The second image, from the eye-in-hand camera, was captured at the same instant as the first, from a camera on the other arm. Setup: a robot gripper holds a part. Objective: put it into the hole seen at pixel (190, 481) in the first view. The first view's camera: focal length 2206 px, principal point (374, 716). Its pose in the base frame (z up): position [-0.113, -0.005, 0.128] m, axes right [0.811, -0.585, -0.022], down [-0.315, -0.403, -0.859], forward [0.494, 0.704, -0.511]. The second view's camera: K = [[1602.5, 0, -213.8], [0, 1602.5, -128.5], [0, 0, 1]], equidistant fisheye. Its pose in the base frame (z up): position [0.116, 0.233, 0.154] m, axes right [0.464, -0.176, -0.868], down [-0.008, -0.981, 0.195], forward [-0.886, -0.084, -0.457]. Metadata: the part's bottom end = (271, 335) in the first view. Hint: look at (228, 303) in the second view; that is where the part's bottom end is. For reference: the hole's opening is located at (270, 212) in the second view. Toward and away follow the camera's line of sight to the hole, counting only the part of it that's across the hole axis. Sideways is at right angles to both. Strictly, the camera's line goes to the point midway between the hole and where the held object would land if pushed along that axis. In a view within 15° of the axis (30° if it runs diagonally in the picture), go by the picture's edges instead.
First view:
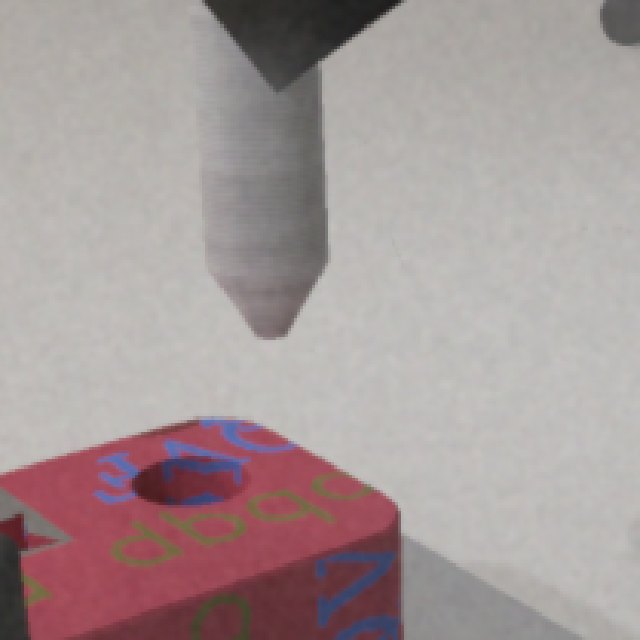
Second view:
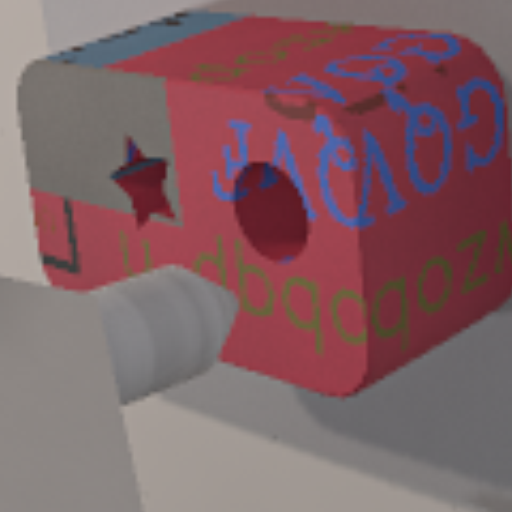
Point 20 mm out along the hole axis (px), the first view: (177, 290)
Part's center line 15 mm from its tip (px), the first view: (263, 179)
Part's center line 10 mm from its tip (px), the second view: (160, 328)
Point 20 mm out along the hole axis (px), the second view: (137, 272)
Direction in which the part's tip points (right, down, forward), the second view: [0.85, -0.09, 0.52]
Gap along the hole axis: 14.6 mm
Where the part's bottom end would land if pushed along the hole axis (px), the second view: (324, 256)
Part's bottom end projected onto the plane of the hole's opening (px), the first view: (278, 473)
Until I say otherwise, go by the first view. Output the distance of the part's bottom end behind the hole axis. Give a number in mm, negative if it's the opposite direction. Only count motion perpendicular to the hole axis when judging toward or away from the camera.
+0.8
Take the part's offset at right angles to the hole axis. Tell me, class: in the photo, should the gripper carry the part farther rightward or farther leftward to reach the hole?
It should carry it farther leftward.
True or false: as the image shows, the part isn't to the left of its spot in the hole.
True
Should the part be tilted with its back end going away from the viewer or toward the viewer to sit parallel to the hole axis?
Toward
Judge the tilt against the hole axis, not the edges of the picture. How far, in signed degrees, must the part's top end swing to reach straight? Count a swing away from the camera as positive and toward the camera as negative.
-7°
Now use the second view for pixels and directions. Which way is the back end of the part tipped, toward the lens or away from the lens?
Toward the lens
